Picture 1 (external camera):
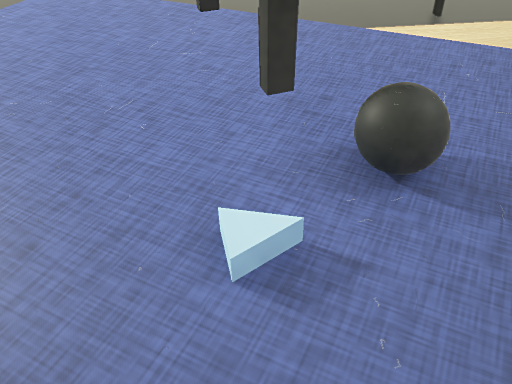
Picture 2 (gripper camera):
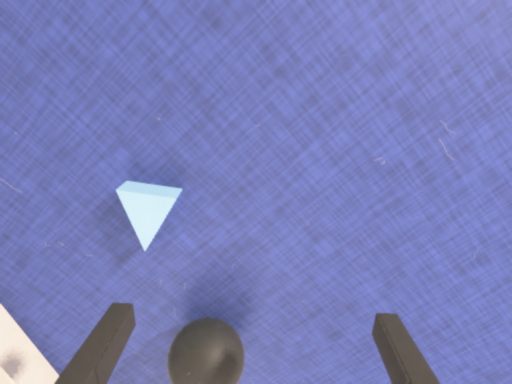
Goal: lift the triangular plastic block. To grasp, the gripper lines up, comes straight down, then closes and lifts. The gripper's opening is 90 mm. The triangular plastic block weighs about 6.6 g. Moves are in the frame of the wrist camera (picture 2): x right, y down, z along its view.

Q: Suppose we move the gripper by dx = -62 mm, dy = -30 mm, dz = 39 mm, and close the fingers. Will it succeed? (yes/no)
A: no

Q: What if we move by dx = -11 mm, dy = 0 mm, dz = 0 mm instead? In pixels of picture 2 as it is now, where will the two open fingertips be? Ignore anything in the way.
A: [105, 314] and [344, 323]

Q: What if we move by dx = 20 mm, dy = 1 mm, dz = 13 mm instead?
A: [194, 304] and [409, 312]
